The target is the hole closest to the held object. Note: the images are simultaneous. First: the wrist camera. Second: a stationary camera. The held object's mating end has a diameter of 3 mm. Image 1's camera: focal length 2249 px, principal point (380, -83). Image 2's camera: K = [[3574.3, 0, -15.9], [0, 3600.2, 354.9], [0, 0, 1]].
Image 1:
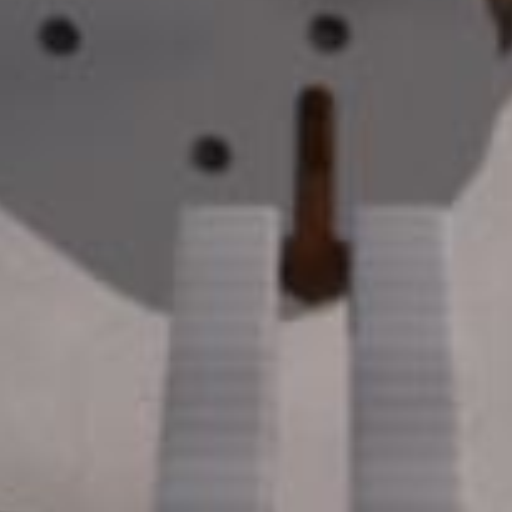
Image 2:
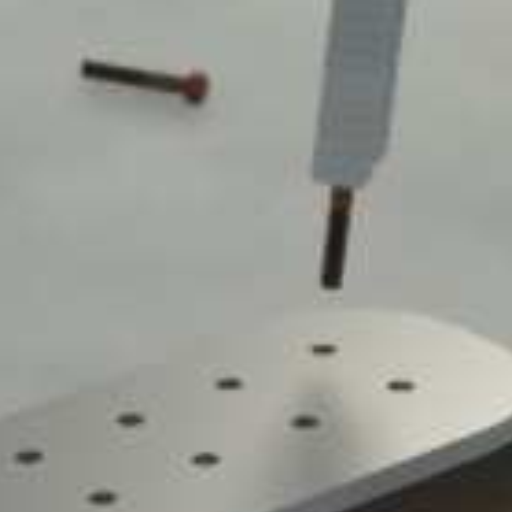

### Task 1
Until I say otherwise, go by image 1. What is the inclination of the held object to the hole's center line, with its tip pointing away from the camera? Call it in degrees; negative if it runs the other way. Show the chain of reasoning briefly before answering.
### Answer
Tip at (315, 100)
20 mm back along its center line: (314, 272)
If it were straight, that would be at (283, 243)
The difference has a component of 23.2 px away from the camera
At about 12.48 px/mm, that's 23.2 / 12.48 = 1.9 mm
Its back end leans asin(1.9 / 20) = 5° that way, so its tip points toward the camera
Final answer: -5

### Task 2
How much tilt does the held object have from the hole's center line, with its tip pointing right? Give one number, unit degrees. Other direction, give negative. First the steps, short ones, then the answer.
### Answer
Tip at (315, 100)
20 mm back along its center line: (314, 272)
If it were straight, that would be at (283, 243)
The difference has a component of 36.8 px right
At about 14.66 px/mm, that's 36.8 / 14.66 = 2.5 mm
Its back end leans asin(2.5 / 20) = 7° that way, so its tip points left
Final answer: -7
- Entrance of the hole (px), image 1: (328, 34)
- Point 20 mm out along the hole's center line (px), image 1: (298, 163)
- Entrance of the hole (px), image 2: (323, 349)
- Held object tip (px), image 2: (330, 286)
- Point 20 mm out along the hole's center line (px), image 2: (321, 206)
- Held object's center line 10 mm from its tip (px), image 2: (339, 212)
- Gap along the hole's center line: 8.9 mm
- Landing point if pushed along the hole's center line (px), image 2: (331, 350)
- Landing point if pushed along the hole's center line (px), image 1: (328, 45)
